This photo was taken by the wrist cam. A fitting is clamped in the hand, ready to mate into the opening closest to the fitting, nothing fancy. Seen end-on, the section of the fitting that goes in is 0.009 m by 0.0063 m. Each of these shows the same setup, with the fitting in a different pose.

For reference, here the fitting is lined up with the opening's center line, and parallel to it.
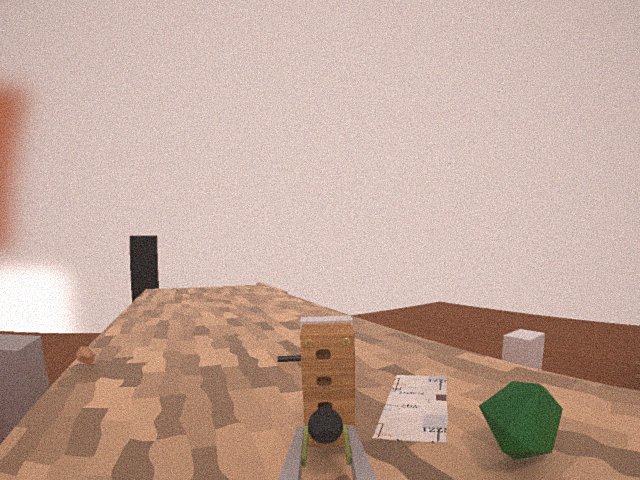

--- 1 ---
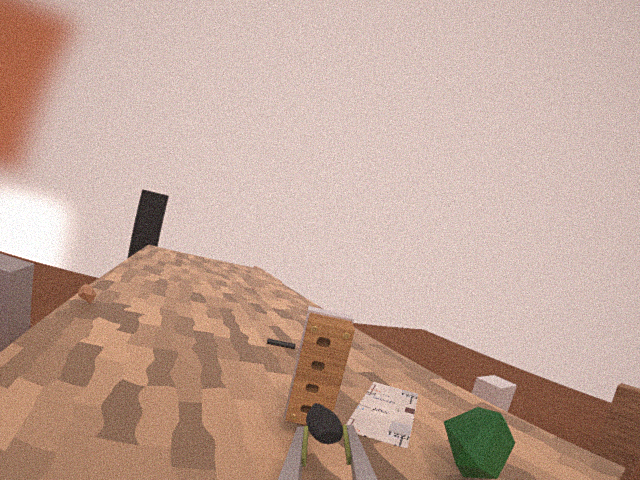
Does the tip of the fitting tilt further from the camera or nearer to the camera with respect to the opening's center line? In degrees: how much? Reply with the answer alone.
Nearer, 4 degrees
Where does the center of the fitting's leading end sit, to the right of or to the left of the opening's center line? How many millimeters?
Right, 3.3 mm
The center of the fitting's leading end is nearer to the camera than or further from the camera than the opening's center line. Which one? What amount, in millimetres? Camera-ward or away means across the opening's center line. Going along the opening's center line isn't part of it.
Nearer, 1.3 mm
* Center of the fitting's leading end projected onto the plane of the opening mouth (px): [316, 387]

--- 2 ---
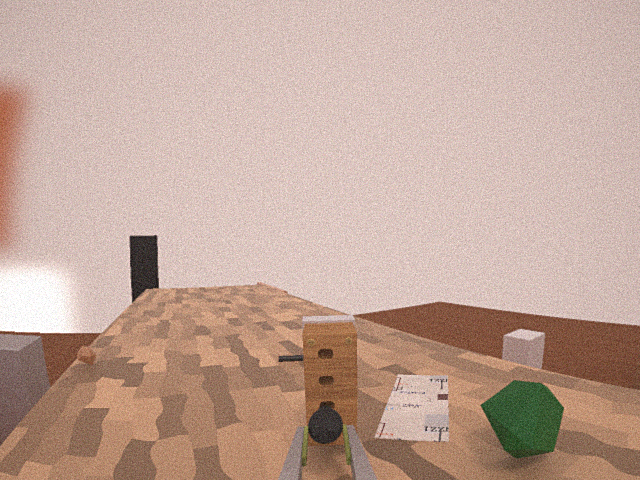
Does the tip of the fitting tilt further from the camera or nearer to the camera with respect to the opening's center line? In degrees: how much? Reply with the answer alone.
0 degrees
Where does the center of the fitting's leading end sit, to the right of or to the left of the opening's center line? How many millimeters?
Left, 1.5 mm
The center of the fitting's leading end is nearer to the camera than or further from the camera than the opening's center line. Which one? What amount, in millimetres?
Further, 0.3 mm
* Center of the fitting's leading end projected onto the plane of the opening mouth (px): [324, 406]

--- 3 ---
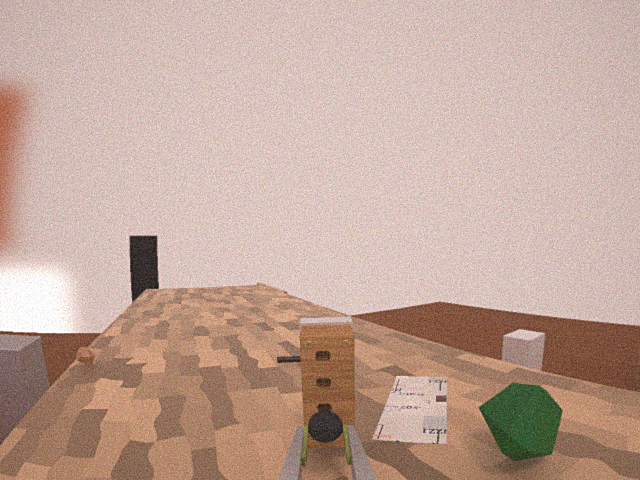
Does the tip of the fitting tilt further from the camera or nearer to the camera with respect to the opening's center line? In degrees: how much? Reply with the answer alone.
Further, 6 degrees
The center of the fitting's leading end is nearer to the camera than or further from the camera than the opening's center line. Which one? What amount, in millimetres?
Further, 2.0 mm
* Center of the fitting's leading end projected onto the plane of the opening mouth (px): [324, 411]

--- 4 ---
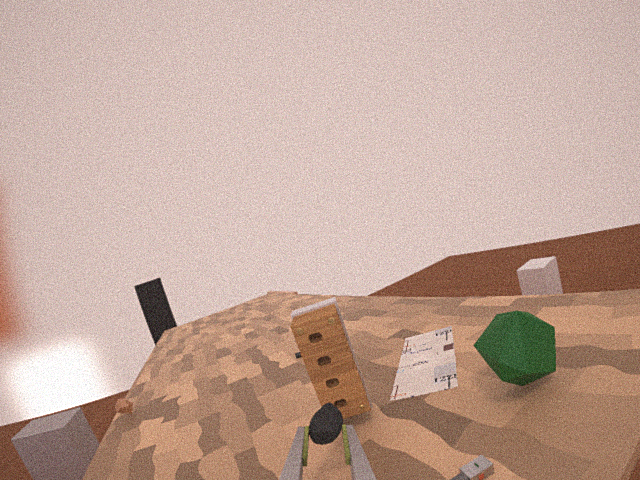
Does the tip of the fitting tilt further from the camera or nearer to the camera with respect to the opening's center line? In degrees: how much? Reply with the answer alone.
Nearer, 3 degrees
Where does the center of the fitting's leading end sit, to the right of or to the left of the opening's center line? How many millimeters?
Left, 3.6 mm
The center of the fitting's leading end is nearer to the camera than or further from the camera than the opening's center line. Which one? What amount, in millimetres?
Further, 3.1 mm
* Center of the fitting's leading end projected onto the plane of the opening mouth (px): [327, 387]

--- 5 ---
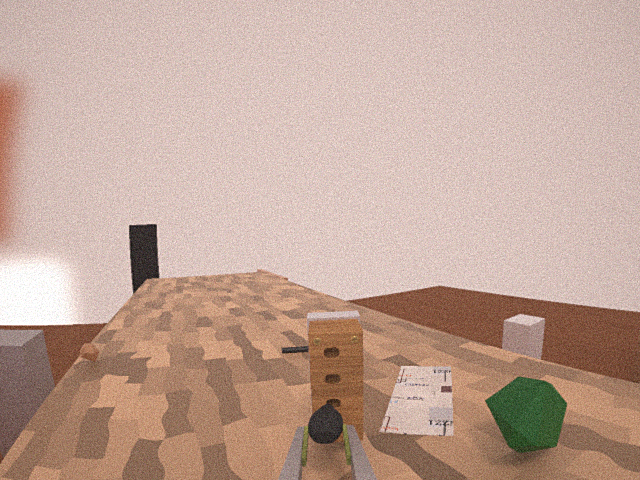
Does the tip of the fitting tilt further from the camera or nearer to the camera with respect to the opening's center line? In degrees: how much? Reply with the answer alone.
0 degrees
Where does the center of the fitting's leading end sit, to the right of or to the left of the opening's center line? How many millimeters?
Left, 4.0 mm
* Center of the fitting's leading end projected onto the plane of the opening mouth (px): [327, 404]

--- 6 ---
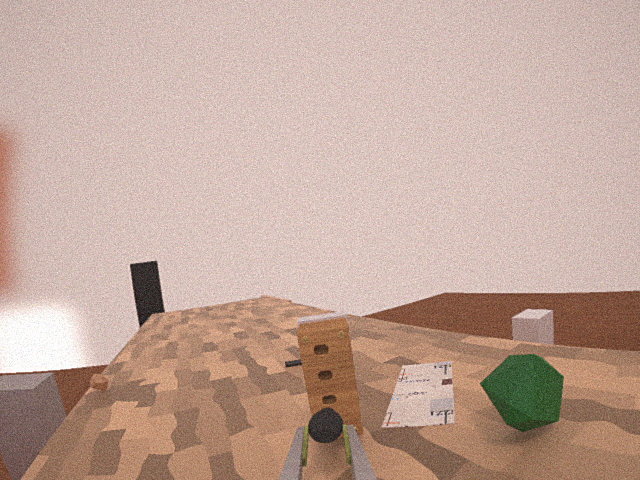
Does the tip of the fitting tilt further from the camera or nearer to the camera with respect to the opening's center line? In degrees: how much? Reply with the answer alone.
Further, 2 degrees
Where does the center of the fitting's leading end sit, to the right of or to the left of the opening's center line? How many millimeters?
Left, 1.3 mm
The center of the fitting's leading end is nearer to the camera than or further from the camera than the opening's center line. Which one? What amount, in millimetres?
Further, 2.3 mm
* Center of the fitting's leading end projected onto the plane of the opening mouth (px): [327, 403]

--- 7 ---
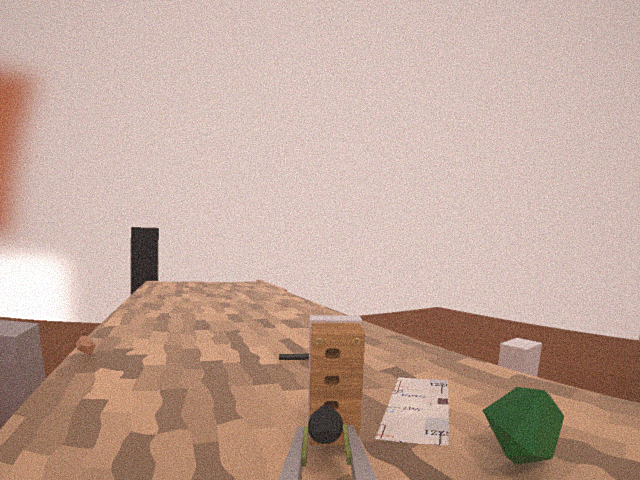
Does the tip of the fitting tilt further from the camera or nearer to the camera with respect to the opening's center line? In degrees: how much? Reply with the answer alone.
Nearer, 1 degree
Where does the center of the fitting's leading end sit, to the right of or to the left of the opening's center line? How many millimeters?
Left, 3.6 mm
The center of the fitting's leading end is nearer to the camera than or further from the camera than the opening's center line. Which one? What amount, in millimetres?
Nearer, 0.4 mm
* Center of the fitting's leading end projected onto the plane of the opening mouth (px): [326, 405]
